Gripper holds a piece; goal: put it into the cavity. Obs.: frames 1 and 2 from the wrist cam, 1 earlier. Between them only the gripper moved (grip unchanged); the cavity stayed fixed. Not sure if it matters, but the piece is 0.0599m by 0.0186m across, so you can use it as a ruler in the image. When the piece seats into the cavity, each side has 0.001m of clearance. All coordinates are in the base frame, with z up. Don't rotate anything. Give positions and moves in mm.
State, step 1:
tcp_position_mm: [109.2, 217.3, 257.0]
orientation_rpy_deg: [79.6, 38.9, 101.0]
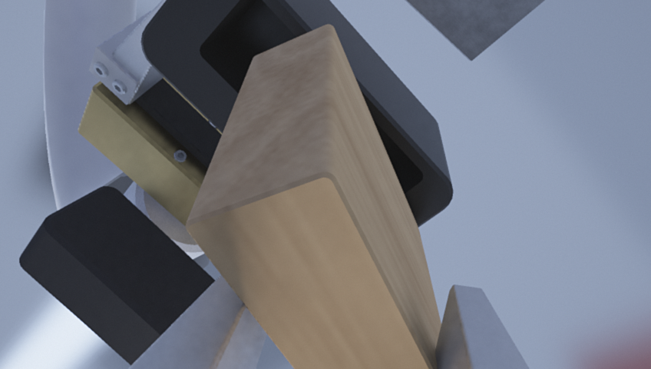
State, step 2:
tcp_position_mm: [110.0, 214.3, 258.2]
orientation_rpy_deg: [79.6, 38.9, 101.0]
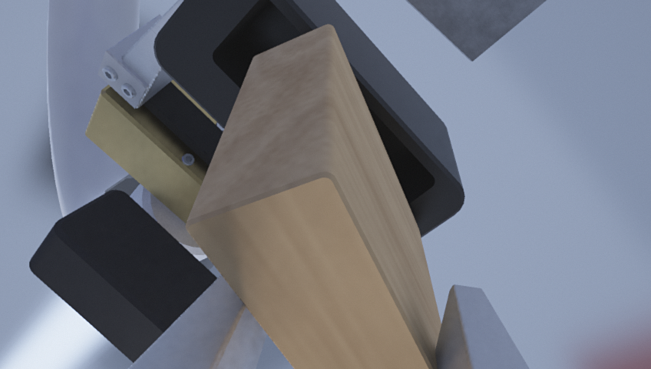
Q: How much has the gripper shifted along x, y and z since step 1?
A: [0.8, -3.0, 1.2]

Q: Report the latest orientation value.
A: [79.6, 38.9, 101.0]

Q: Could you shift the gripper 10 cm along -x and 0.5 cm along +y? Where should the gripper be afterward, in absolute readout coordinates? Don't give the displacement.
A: [10.0, 219.3, 258.2]
